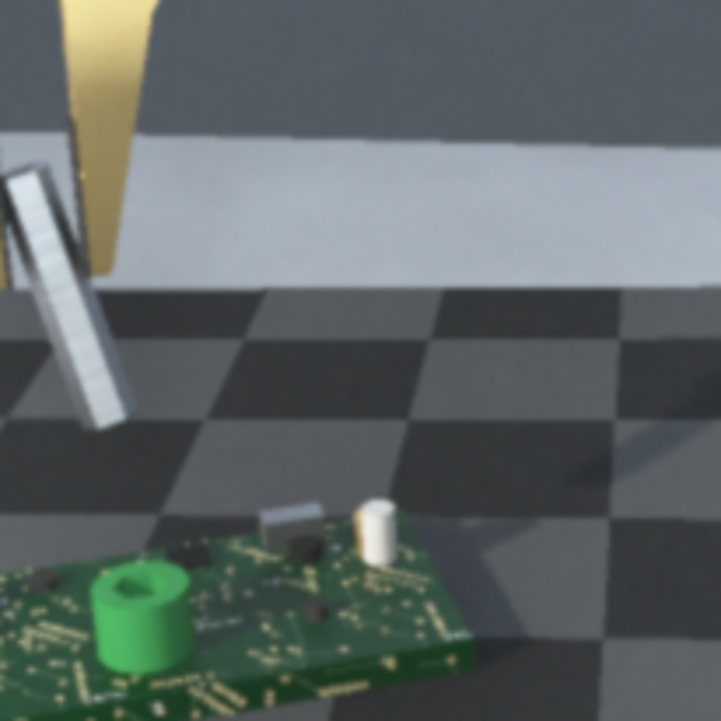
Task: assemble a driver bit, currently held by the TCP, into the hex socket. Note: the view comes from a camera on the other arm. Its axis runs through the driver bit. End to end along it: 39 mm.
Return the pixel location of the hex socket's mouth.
[140, 584]
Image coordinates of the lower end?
[111, 421]
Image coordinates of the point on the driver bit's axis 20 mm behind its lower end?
[64, 292]
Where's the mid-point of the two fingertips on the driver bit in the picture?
[48, 278]
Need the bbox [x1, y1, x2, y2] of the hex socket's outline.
[113, 571, 167, 598]
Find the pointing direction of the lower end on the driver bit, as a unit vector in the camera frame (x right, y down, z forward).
[0.30, 0.93, 0.20]
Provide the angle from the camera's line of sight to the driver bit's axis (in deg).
76 degrees
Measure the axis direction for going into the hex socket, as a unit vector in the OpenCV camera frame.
[0.04, 0.94, 0.34]
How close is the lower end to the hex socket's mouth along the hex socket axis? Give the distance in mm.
28.3 mm
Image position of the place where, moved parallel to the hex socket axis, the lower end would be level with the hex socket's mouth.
[129, 594]
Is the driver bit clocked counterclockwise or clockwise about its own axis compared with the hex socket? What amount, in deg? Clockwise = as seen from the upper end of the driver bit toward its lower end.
Hard to tell from this view: probably between 23 degrees clockwise and 6 degrees counterclockwise. A closer look or another angle would help.
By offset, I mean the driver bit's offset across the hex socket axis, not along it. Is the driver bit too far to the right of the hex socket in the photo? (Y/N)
N
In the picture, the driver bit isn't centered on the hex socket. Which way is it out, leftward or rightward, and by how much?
Leftward, 1.7 mm
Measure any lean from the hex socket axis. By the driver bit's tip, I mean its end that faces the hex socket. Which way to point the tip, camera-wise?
Away from the camera.
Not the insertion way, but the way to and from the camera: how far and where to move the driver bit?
2.4 mm farther from the camera
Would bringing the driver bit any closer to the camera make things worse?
Yes
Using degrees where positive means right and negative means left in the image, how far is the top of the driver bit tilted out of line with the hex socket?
-14°
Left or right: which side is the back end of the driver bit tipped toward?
Left
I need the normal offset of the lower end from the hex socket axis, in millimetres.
2.9 mm
